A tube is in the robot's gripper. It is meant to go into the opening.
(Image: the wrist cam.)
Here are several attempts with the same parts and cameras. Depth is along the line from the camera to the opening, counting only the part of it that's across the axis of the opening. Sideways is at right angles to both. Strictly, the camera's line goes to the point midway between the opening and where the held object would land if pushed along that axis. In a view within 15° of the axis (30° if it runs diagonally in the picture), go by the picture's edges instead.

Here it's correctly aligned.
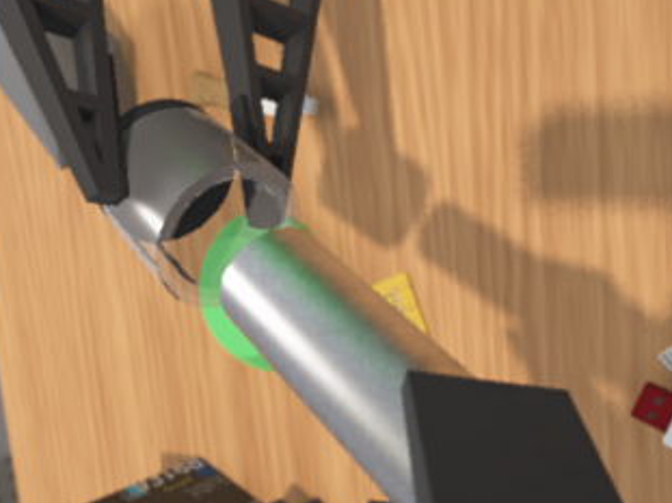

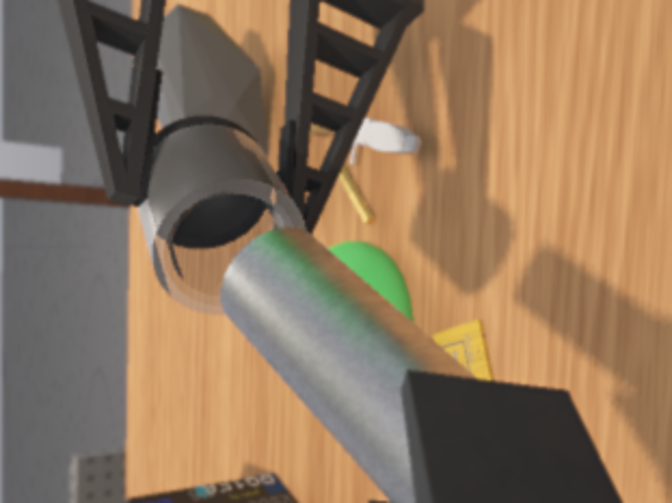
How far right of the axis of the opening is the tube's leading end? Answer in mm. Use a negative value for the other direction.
5.2

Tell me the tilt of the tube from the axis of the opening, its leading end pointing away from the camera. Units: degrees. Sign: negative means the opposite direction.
-7.9

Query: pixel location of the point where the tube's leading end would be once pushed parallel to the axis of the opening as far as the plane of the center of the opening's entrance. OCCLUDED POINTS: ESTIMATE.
[248, 229]

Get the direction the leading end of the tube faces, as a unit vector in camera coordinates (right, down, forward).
[-0.56, -0.55, 0.62]

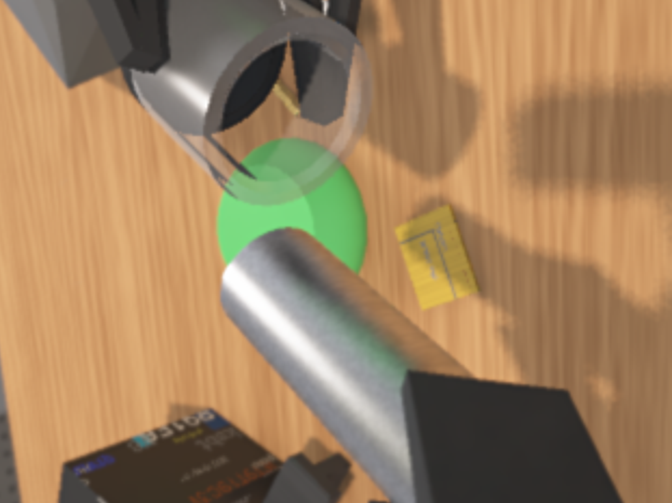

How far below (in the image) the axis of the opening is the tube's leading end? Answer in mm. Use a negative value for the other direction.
23.5

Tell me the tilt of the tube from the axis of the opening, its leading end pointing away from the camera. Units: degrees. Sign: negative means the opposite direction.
1.8

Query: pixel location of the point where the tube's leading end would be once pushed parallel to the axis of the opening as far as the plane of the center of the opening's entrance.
[263, 269]

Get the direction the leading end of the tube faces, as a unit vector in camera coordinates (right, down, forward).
[-0.56, -0.55, 0.62]

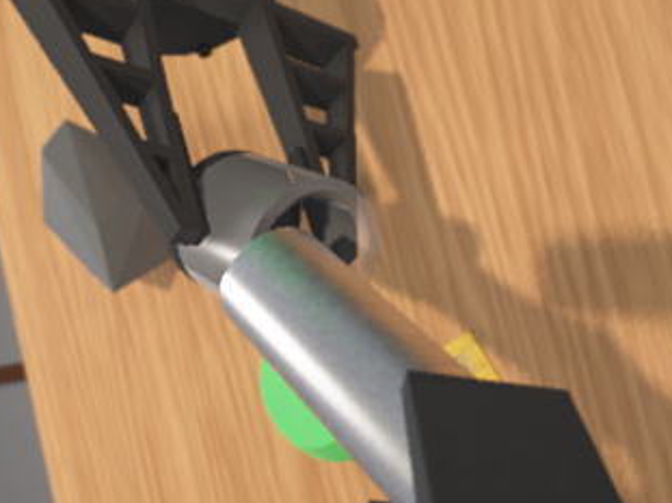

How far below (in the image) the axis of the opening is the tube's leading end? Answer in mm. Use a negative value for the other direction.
7.2

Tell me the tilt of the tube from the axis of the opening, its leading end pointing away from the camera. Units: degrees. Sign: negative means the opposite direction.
-6.9

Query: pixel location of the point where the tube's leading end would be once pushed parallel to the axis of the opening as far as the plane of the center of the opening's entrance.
[264, 274]

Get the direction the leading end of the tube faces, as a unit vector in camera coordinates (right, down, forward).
[-0.56, -0.55, 0.62]

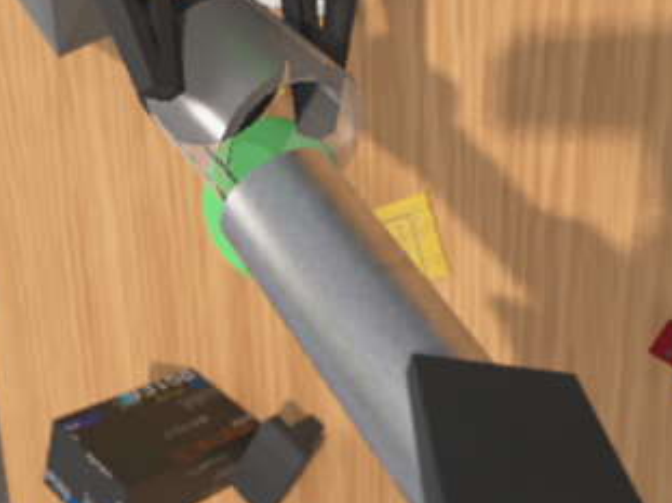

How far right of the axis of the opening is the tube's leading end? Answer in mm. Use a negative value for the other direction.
-8.5

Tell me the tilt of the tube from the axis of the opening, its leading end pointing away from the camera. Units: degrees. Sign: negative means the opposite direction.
-8.4

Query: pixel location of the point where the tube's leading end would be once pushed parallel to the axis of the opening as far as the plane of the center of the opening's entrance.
[238, 156]

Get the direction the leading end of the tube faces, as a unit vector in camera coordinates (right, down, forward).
[-0.54, -0.75, 0.38]

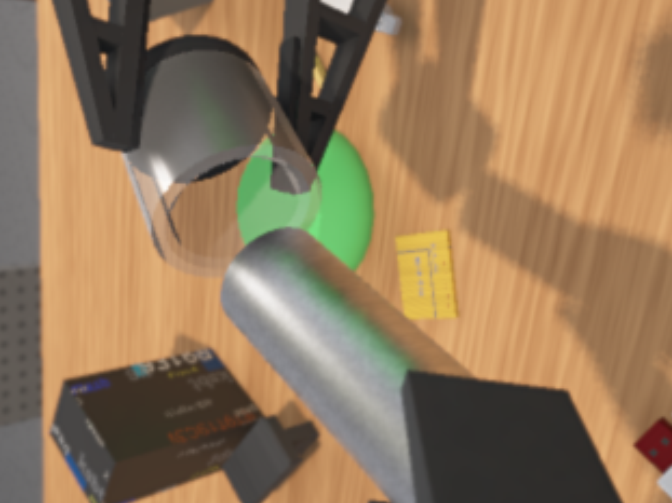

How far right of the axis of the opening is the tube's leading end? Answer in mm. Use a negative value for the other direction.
0.8

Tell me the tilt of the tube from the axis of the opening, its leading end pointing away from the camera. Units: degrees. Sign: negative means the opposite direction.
8.6

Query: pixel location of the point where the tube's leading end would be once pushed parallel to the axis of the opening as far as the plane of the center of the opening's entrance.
[255, 241]

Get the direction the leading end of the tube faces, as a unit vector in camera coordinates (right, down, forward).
[-0.56, -0.55, 0.62]
